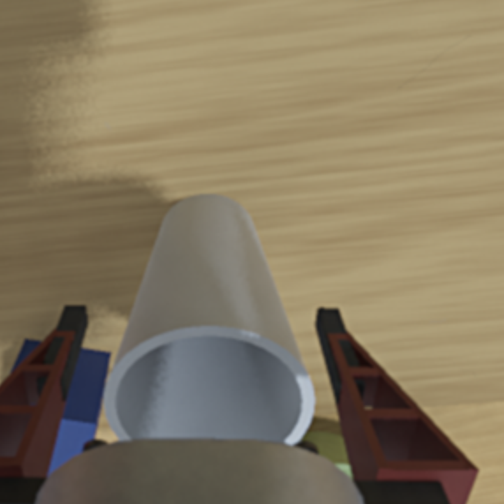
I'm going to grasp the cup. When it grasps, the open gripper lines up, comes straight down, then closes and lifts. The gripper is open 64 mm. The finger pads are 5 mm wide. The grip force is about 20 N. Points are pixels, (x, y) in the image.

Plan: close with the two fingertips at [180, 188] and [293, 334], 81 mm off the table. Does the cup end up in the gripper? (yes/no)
no
